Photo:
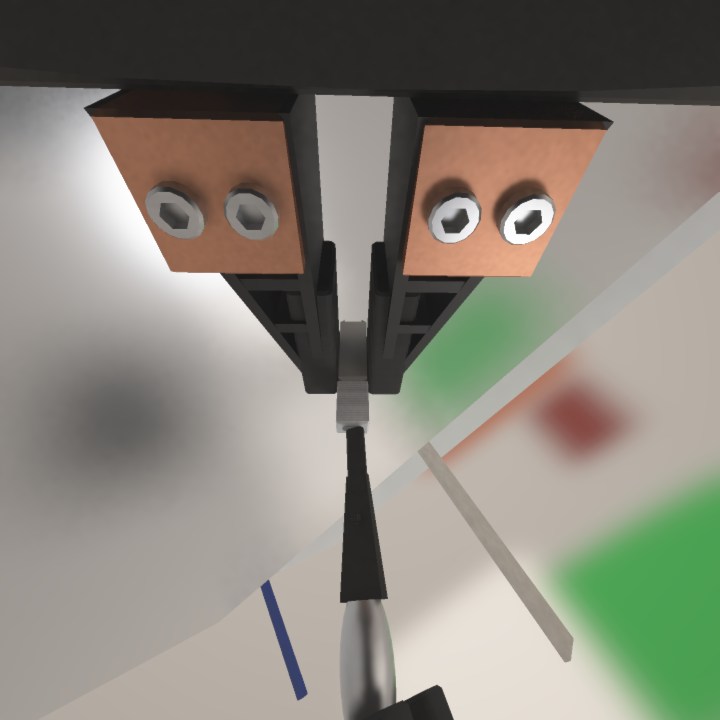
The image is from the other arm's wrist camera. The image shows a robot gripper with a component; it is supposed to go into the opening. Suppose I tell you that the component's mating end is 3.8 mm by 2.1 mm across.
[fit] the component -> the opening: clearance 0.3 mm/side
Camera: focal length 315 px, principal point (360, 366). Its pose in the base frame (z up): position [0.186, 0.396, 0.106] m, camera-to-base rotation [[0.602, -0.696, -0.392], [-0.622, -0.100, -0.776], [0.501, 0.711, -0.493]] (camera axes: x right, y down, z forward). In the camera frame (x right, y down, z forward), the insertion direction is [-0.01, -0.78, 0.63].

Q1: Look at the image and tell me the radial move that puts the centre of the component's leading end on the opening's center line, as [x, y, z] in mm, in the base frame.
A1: [-1.2, -0.5, -0.2]

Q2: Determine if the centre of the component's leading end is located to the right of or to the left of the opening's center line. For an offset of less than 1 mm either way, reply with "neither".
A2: neither

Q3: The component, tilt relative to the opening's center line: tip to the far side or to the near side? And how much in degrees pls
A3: 0 degrees

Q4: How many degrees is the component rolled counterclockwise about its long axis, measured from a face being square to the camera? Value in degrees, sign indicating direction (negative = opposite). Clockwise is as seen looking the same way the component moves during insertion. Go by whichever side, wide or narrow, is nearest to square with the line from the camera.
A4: 25

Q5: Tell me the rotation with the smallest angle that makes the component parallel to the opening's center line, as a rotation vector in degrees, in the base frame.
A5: [-2, -2, 0]

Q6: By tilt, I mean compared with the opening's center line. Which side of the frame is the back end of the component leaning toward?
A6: Right

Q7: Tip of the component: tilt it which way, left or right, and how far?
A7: 3° to the right

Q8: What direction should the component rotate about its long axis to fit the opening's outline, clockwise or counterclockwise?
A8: clockwise

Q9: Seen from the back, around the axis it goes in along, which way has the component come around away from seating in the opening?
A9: Counterclockwise
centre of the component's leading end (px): (355, 429)
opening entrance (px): (352, 428)
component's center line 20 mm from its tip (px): (360, 541)
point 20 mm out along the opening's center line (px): (351, 536)
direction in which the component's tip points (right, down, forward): [-0.06, -0.78, 0.62]
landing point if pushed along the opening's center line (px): (355, 425)
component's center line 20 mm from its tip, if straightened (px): (354, 541)
